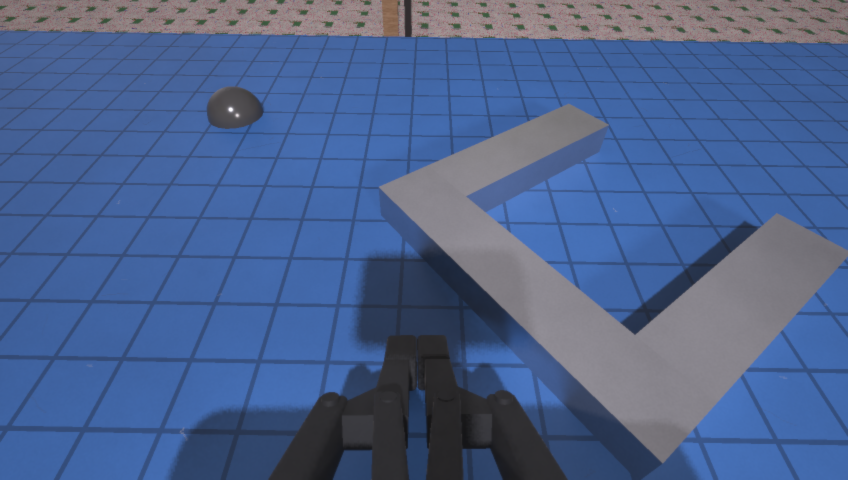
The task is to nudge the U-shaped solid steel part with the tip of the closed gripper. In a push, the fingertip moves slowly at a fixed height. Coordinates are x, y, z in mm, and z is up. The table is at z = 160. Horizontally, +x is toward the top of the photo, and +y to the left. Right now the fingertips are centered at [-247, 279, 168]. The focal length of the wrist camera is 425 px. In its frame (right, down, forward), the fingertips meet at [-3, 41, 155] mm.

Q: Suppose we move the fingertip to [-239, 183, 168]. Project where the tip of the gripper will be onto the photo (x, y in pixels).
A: [670, 334]

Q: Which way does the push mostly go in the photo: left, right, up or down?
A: right

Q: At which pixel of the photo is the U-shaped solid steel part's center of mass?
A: [573, 244]

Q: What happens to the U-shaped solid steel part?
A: It slides, and turns counterclockwise by about 30° (seen from above).

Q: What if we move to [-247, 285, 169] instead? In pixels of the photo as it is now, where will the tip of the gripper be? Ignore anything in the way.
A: [401, 347]

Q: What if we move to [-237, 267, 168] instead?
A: [448, 328]

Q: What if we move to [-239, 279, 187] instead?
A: [417, 301]

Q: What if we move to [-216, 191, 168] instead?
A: [629, 284]

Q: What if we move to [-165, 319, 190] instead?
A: [331, 163]
